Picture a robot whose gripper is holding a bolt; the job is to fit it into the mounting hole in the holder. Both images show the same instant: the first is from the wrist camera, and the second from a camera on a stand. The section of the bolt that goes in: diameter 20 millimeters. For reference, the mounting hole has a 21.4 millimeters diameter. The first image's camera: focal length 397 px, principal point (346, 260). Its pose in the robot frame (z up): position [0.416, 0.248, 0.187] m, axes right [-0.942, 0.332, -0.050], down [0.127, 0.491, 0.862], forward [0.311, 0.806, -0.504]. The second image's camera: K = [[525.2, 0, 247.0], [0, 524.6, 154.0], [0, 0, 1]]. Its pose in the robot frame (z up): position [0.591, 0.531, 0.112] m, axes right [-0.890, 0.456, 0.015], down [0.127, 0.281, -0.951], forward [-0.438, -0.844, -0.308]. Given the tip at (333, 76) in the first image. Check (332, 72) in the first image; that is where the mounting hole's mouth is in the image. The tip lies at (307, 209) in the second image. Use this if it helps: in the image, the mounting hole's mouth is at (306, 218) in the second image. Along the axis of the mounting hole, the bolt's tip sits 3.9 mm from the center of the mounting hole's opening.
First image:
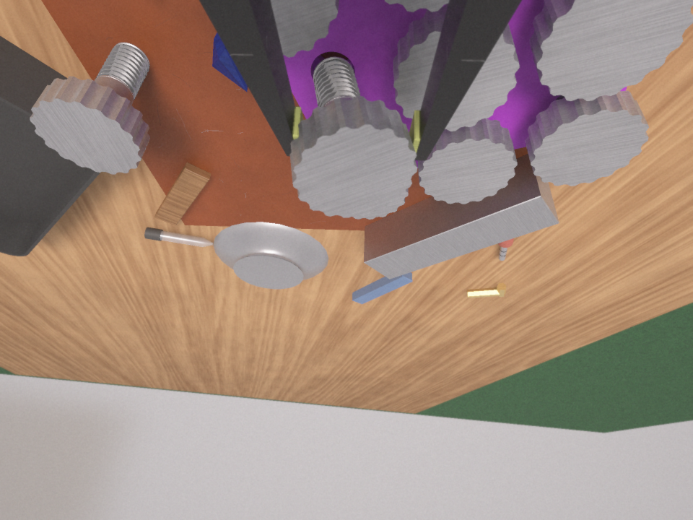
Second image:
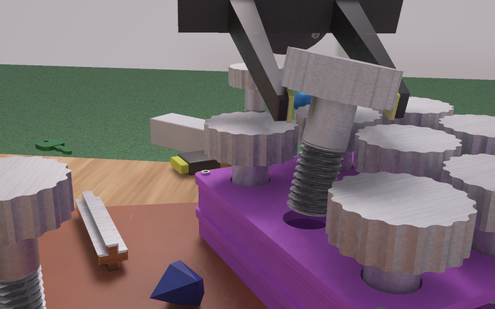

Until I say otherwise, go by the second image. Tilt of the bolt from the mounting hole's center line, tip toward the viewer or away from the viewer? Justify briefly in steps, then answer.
If it were straight, the bolt would be seen about 66° from end-on
It's seen about 72° from end-on
Its rear end leans 72 - 66 = 6° away from the viewer, so its tip points toward the viewer
Answer: toward
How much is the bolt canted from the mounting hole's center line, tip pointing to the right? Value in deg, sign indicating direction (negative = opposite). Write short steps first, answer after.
Tip at (307, 209)
50 mm back along its center line: (335, 98)
If it were straight, that would be at (314, 98)
The difference has a component of 21.2 px to the right
At about 2.43 px/mm, that's 21.2 / 2.43 = 8.7 mm
Its rear end leans asin(8.7 / 50) = 10° that way, so its tip points to the left
Answer: -10
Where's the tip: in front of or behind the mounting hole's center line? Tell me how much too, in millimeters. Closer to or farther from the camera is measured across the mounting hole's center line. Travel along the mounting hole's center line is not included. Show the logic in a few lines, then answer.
The second image: tip at (307, 209), mounting hole at (306, 218)
The first image: tip at (333, 76), mounting hole at (332, 72)
Let g be the gap along the axis, d the offset away from the second image's camera, and s the offset to the right in the second image
s ≈ 0.3 mm
In the second image it looks 4.0 mm out along the axis: 0.91 g + 0.42 d = 4.0
In the first image it looks 1.3 mm out along the axis: 0.57 g - 0.81 d + 0.11 s = 1.3
Solving: g = 3.9 mm, d = 1.2 mm
Answer: 1.2 mm behind
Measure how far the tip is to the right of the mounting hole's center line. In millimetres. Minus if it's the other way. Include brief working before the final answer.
Tip at (307, 209), mounting hole at (306, 218)
Gap along the axis ≈ 3.9 mm
Pushed straight in, it lands at (307, 217)
Its miss has a component of 0.6 px to the right
Scale that way ≈ 2.28 px/mm
Offset = 0.6 / 2.28 = 0.3 mm
Answer: 0.3
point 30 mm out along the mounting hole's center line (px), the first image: (328, 115)
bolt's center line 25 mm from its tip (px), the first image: (340, 108)
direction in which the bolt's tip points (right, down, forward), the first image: [-0.14, -0.83, 0.54]
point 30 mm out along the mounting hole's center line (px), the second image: (310, 154)
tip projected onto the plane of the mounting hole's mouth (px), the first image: (334, 70)
